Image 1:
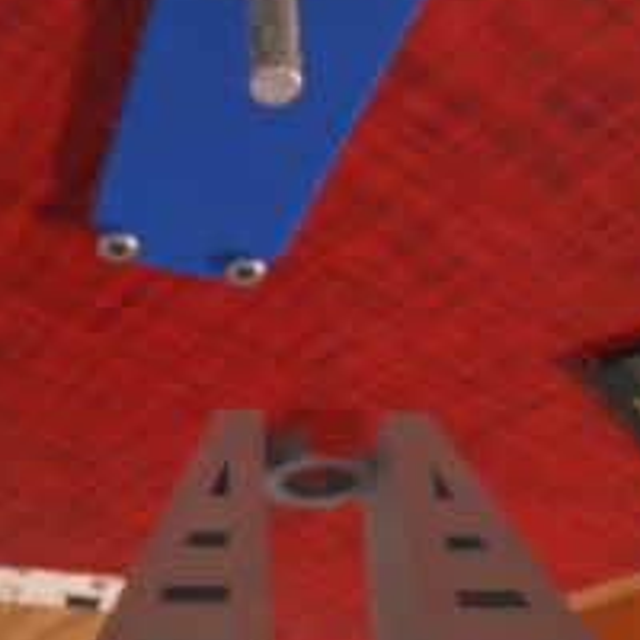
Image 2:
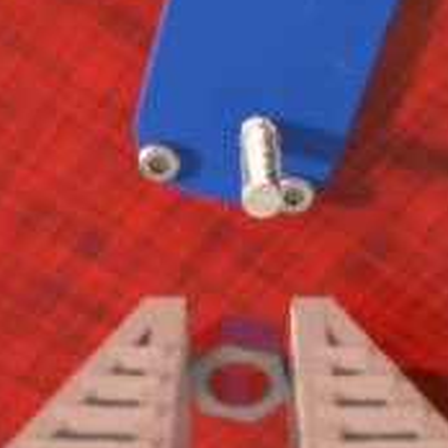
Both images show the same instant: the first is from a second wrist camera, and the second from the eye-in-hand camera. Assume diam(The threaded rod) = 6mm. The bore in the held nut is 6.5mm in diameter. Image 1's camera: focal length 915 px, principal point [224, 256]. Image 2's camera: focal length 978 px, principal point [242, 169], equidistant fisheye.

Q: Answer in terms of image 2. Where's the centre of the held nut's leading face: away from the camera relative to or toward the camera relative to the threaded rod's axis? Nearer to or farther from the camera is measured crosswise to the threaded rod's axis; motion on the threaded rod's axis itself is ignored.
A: toward

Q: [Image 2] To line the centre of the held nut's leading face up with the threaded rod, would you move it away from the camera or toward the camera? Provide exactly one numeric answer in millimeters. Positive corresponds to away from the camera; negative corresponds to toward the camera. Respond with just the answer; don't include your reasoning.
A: +7
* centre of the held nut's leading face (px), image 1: [314, 430]
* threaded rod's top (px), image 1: [274, 86]
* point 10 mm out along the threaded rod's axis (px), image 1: [277, 148]
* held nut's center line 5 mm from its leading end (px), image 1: [319, 481]
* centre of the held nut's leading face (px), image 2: [240, 351]
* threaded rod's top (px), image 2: [262, 201]
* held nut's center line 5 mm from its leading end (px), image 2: [238, 384]
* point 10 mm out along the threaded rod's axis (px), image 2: [263, 242]
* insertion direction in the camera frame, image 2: [0.00, -0.52, 0.85]
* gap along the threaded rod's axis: 39 mm
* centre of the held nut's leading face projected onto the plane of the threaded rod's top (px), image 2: [240, 158]
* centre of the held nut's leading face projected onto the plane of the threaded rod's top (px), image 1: [296, 133]

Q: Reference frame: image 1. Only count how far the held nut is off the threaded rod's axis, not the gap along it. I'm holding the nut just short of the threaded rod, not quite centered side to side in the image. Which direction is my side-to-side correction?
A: Leftward.

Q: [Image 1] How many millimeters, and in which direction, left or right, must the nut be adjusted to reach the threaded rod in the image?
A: 2 mm, left
